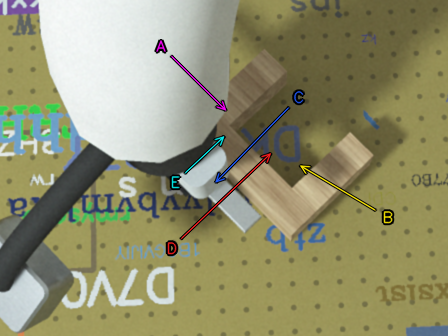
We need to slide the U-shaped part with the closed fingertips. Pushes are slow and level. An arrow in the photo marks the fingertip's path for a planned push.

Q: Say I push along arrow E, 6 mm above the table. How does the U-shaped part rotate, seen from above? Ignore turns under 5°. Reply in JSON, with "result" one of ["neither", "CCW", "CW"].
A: {"result": "CW"}
